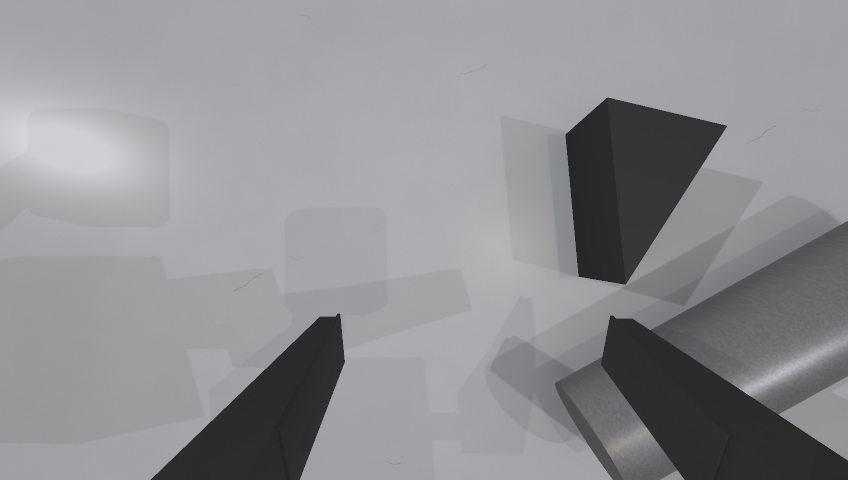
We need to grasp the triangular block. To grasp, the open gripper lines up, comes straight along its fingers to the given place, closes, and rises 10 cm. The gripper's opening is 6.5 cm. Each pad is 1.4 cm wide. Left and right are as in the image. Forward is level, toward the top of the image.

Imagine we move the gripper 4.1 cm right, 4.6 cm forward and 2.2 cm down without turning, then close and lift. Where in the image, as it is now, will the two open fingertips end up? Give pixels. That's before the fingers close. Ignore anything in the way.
(490, 174) and (698, 173)

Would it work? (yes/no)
yes
